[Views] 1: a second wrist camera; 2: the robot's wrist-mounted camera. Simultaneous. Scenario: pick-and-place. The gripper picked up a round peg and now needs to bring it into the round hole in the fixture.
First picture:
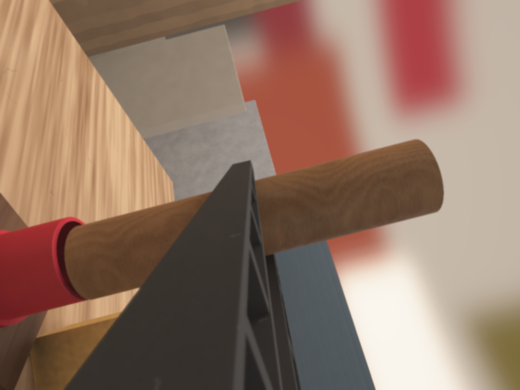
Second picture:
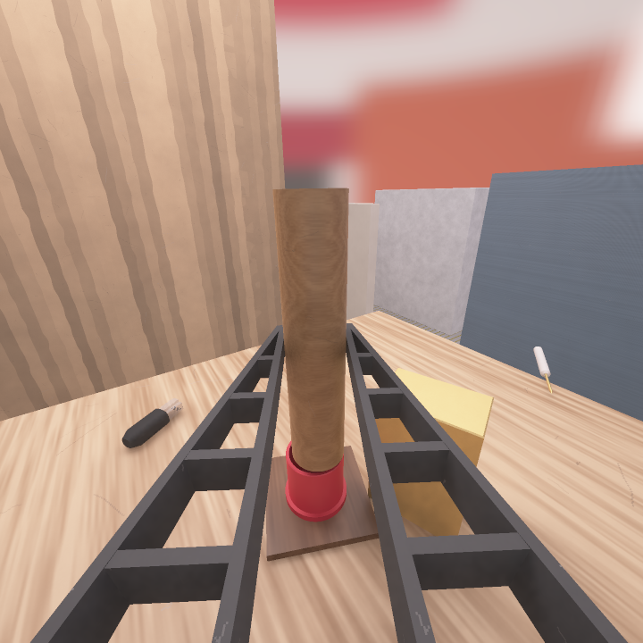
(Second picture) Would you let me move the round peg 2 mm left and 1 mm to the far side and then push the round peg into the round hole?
Yes. It's already straight, so go ahead.
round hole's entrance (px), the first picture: (80, 257)
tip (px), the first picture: (87, 262)
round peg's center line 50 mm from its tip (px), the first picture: (216, 229)
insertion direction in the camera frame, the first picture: [-0.97, 0.25, 0.02]
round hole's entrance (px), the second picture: (314, 450)
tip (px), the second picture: (318, 449)
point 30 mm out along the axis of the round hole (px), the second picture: (313, 407)
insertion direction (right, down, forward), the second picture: [0.02, 0.92, 0.40]
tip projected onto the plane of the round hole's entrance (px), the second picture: (318, 452)
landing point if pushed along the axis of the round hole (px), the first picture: (81, 263)
